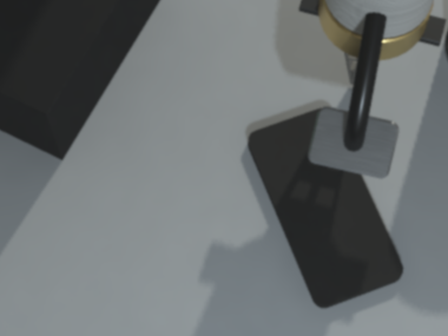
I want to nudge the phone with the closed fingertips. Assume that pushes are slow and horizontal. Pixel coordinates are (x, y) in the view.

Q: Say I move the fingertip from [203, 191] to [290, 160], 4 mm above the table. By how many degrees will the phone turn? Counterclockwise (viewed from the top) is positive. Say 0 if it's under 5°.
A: -17

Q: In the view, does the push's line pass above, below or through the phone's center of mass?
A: Above it

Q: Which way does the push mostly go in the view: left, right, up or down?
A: right
